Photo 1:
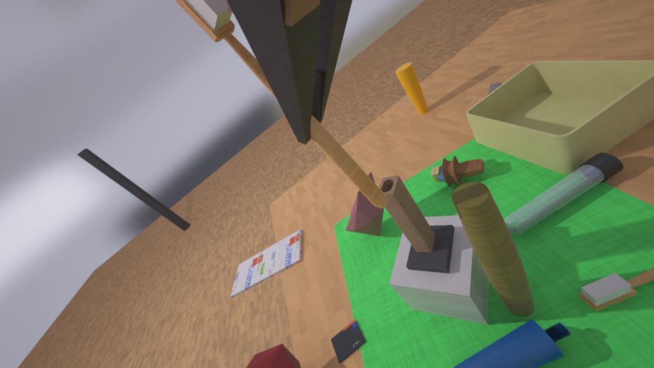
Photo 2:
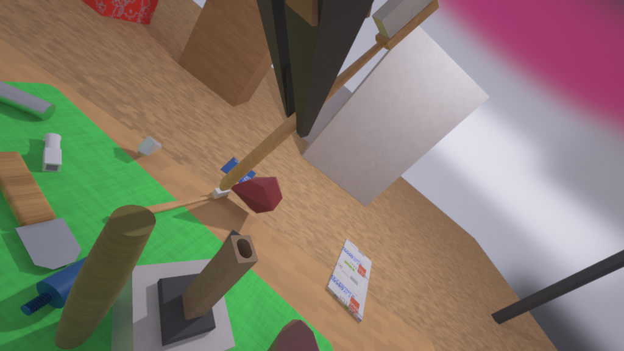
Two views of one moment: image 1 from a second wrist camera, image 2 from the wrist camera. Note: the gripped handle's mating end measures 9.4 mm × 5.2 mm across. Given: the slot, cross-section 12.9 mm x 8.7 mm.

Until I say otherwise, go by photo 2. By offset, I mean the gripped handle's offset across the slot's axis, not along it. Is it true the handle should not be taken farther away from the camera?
Yes
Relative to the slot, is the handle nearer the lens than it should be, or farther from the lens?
Farther
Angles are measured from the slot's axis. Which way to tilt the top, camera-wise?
Toward the camera.
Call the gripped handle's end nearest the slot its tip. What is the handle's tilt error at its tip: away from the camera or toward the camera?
The tip is off by 5.7° toward the camera.
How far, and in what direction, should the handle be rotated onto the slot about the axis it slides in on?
10.8 degrees counterclockwise
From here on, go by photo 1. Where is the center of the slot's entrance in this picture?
(387, 185)
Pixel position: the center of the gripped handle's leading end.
(383, 204)
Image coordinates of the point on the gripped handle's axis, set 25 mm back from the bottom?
(355, 174)
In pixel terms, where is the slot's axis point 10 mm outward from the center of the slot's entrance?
(380, 175)
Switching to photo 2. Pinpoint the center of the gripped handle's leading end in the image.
(221, 187)
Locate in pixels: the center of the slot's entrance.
(244, 248)
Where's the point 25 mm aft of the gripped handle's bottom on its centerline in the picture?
(250, 161)
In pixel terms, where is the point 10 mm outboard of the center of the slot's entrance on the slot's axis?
(253, 238)
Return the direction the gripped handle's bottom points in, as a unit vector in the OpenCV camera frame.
[-0.75, 0.60, 0.28]
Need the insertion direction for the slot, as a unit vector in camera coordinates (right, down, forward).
[-0.62, 0.68, 0.40]
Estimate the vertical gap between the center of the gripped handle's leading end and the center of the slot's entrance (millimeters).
15.1
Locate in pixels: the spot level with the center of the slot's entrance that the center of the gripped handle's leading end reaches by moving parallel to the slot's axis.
(210, 203)
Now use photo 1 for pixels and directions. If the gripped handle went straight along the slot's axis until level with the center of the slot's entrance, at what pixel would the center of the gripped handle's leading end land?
(395, 220)
